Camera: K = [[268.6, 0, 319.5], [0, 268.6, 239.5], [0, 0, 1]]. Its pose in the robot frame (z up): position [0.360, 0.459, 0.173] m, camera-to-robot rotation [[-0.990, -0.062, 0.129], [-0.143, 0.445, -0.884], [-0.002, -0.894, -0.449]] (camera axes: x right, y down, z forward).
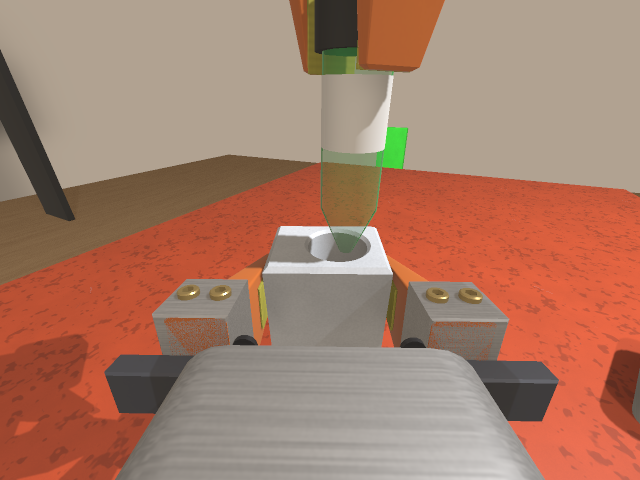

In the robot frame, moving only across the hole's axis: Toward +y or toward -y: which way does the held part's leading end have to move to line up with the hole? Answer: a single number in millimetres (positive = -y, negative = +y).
4.4

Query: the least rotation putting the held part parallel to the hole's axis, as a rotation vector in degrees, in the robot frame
[0, 1, 0]

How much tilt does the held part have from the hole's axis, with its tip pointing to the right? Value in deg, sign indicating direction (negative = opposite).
-1

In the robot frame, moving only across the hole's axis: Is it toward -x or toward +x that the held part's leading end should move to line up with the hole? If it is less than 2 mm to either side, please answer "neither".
+x

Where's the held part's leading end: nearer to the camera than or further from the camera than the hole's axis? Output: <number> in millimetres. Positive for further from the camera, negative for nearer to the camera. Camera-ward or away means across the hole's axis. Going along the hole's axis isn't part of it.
-4.6

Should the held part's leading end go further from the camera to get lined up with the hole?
yes

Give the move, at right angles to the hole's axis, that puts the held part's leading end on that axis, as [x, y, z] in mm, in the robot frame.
[3.3, -4.4, 0.2]

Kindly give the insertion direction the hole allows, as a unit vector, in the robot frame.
[0.01, -0.04, -1.00]

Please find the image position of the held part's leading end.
(345, 249)

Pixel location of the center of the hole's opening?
(337, 243)

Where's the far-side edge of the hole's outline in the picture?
(338, 230)

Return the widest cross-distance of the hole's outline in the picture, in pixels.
60

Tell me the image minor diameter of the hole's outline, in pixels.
30

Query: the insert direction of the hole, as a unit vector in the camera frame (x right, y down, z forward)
[0.00, 0.87, 0.49]

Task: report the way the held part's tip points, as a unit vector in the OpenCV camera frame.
[-0.01, 0.87, 0.49]

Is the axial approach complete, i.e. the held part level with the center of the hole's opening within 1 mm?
yes

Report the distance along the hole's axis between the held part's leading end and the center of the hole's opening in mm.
0.2 mm

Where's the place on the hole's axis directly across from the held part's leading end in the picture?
(337, 243)

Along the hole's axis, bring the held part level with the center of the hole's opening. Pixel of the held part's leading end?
(345, 250)

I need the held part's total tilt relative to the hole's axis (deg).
1
